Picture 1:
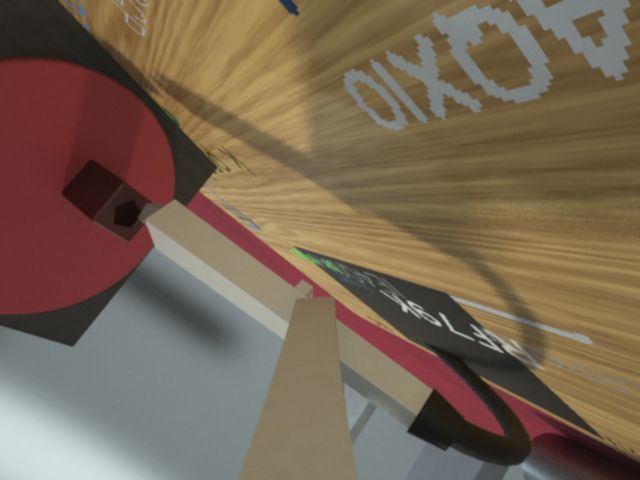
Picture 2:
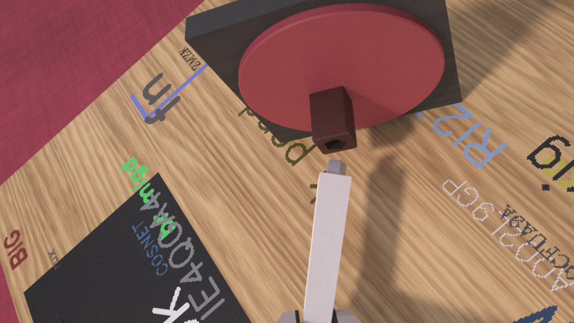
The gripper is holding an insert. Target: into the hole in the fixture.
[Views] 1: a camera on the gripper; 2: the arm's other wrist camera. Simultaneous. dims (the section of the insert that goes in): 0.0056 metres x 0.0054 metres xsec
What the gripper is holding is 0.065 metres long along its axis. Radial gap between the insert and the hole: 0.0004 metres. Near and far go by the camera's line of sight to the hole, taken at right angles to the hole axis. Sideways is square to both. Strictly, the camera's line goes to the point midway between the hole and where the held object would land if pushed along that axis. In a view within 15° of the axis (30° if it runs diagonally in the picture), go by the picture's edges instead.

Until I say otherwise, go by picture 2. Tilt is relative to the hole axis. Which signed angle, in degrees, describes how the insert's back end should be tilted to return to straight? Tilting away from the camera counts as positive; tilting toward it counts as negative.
-3°
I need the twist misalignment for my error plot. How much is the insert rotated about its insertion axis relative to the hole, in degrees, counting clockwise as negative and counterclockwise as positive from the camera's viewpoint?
-24°
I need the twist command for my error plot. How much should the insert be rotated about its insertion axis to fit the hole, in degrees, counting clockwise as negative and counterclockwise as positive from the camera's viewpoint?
24°
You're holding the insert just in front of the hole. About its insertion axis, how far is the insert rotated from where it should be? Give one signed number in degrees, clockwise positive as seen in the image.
+24°
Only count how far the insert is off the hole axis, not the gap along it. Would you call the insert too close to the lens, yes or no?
No
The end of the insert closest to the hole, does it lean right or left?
It leans right.
